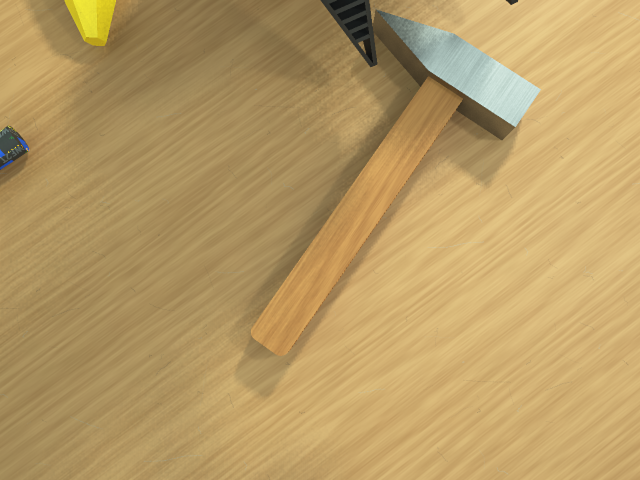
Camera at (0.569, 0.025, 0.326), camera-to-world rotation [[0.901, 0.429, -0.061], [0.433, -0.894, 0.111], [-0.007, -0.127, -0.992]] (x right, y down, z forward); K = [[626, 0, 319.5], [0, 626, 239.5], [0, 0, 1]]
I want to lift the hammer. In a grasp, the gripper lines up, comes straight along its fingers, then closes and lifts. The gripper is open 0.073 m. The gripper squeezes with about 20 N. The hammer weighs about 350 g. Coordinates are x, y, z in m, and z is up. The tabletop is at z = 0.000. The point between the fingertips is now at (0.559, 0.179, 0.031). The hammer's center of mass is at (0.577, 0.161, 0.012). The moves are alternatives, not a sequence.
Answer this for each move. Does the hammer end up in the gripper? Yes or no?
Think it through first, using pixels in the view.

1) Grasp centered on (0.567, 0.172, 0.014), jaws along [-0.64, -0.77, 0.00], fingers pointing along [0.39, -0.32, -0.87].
Open fingertips: (379, 90) and (505, 34)
Their height above the table: 0.014 m
Way in: clear.
The fingers overlap it by 0.014 m from their tips.
Width at the pads: 0.030 m
Once gripped, the pads press on it about 10° from head-on.
Weight: about 350 g
Center of mass: (450, 91)
The pads can hold that.
Answer: Yes

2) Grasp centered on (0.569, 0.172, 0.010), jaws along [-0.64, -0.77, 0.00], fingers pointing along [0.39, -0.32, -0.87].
Open fingertips: (382, 95) and (506, 39)
Their height above the table: 0.010 m
Way in: clear.
The fingers overlap it by 0.018 m from their tips.
Width at the pads: 0.031 m
Once gripped, the pads press on it about 5° from head-on.
Weight: about 350 g
Center of mass: (450, 91)
The pads can hold that.
Answer: Yes
